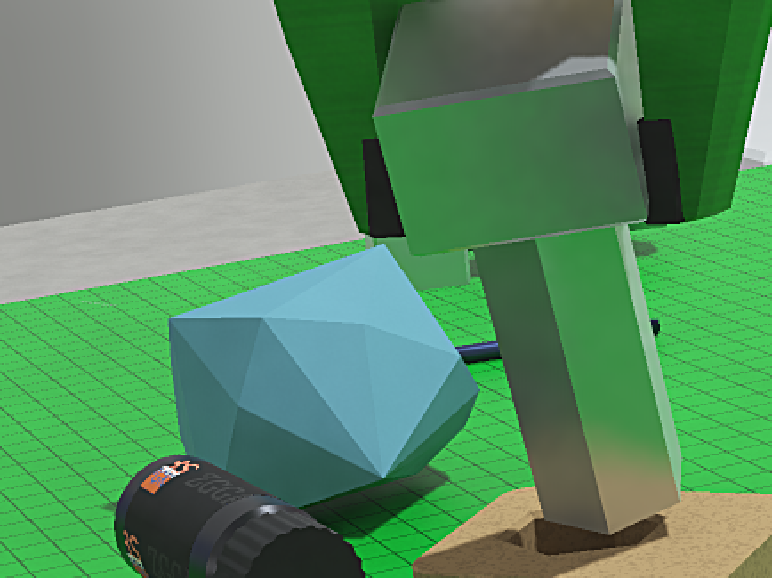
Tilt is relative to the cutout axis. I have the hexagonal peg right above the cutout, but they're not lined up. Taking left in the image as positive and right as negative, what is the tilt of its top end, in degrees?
7°
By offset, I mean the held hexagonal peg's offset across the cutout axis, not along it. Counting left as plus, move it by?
5.5 mm
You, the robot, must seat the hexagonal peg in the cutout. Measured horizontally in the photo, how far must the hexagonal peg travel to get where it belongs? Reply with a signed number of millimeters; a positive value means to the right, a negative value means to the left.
-5.5 mm
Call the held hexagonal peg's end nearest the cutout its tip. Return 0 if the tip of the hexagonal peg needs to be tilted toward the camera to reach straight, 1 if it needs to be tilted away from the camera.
0
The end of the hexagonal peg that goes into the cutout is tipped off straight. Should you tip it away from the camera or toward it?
toward
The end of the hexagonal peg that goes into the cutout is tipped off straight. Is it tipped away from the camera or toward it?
away
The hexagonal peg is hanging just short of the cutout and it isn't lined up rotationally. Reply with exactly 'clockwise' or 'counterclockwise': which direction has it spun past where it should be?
counterclockwise
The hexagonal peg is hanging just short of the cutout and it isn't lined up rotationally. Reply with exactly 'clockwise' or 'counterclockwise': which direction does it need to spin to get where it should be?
clockwise
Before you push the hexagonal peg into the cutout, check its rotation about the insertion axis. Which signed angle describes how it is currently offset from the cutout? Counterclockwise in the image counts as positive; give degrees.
+16°
